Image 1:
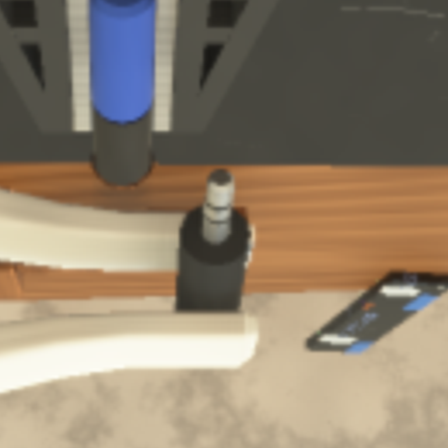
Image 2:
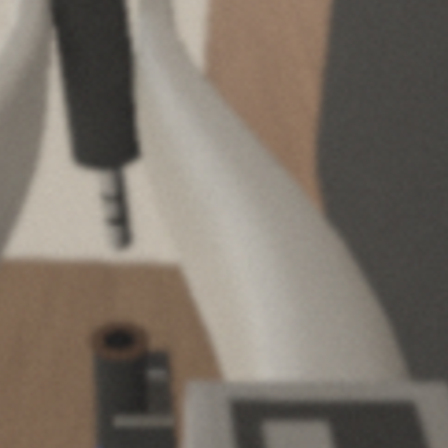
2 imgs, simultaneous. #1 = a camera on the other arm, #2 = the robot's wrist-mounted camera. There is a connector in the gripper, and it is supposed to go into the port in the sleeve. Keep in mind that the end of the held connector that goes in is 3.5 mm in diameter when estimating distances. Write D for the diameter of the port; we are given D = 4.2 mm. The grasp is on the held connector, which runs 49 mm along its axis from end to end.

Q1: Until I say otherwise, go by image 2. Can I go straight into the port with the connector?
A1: Not yet. Tilt the connector's rear end 5 deg right, pivoting on its leading end. Move the connector 12 mm towards the camera. Then slide it straight in.
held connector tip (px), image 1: (221, 178)
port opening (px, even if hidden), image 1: (122, 160)
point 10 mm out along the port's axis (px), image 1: (122, 196)
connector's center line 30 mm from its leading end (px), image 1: (209, 289)
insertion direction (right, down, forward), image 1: [0.00, -0.50, -0.86]
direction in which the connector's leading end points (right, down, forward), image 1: [0.00, -0.58, -0.81]
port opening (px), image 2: (119, 340)
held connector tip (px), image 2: (120, 246)
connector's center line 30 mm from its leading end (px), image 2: (93, 38)
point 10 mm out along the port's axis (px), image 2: (118, 271)
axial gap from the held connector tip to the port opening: 6 mm
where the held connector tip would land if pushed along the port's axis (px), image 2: (121, 282)
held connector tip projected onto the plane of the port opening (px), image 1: (224, 157)
